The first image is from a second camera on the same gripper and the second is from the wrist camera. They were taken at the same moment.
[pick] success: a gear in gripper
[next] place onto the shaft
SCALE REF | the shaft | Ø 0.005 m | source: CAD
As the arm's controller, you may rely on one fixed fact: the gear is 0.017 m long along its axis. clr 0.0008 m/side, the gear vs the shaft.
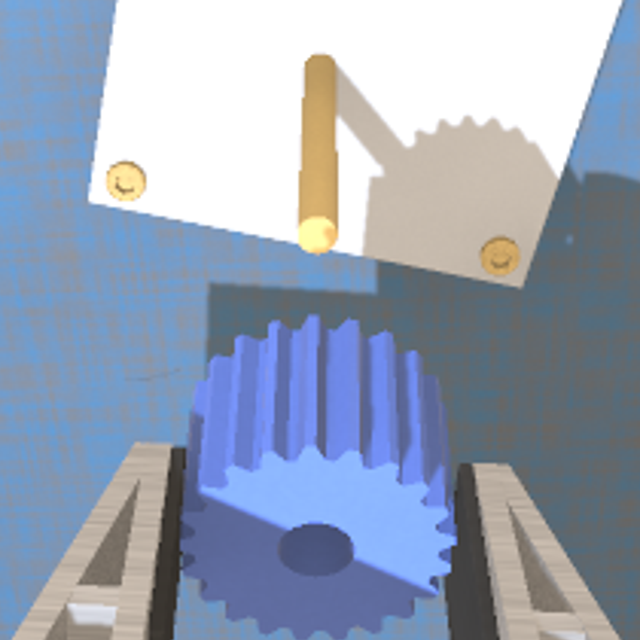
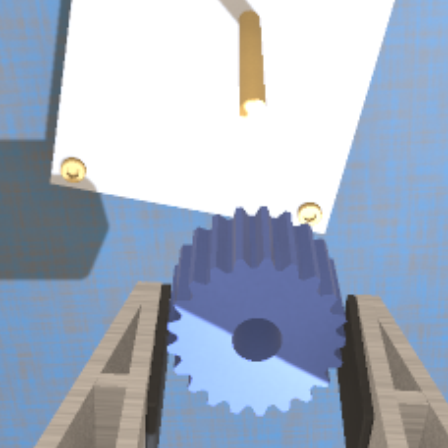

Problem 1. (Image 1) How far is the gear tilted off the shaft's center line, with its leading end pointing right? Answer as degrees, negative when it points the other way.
0
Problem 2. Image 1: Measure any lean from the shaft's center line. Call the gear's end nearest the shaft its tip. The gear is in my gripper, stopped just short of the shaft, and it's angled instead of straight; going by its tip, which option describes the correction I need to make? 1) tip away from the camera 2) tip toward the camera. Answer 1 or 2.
1
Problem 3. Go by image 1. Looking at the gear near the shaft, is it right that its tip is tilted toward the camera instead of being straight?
Yes
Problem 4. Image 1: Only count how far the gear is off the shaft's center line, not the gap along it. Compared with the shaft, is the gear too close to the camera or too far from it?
Too close
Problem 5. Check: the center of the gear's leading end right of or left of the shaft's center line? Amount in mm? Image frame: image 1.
0.4 mm right
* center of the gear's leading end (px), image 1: (318, 417)
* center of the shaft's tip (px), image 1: (317, 235)
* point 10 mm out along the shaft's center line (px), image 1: (316, 276)
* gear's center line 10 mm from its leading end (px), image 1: (316, 490)
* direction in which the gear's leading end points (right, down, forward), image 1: [0.02, -0.68, 0.74]
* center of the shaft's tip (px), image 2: (253, 111)
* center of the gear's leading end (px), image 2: (254, 280)
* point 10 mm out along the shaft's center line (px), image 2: (253, 133)
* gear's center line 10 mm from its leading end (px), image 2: (255, 313)
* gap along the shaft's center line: 48.1 mm
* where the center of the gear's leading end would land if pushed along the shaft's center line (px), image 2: (250, 143)
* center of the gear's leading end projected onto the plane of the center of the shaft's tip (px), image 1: (321, 187)
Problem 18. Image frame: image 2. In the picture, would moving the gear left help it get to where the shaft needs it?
No
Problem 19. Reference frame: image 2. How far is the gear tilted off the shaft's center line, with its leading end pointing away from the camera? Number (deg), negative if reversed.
6
